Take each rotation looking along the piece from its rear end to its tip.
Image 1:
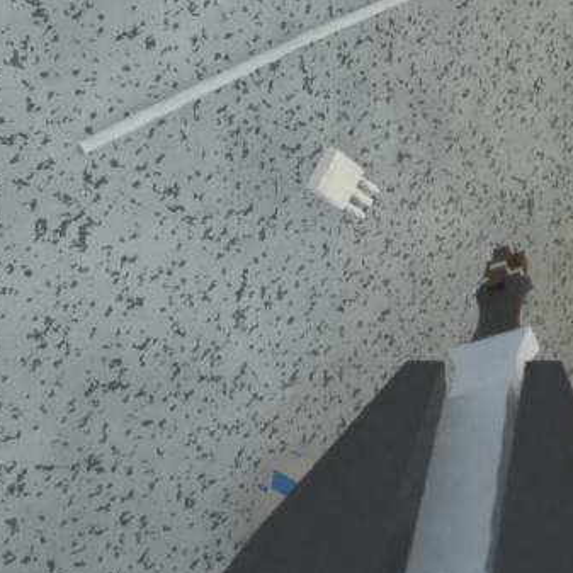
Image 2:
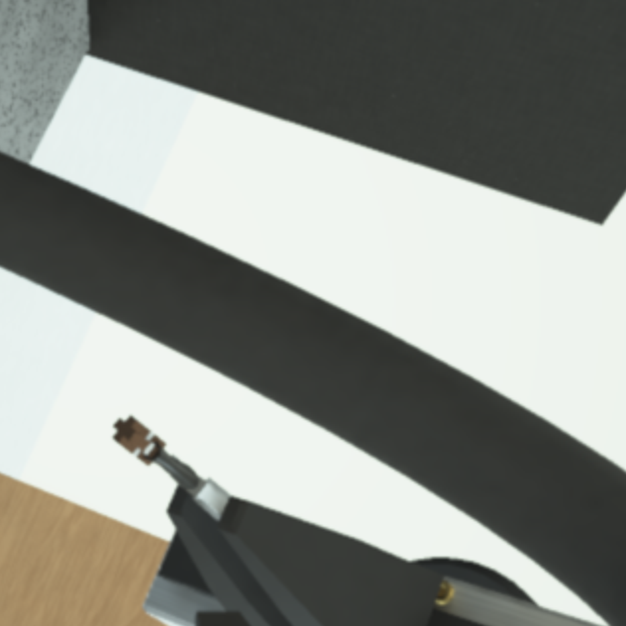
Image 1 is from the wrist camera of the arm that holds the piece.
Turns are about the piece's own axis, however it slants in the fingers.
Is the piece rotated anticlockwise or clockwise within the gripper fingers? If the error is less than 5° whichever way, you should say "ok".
Anticlockwise
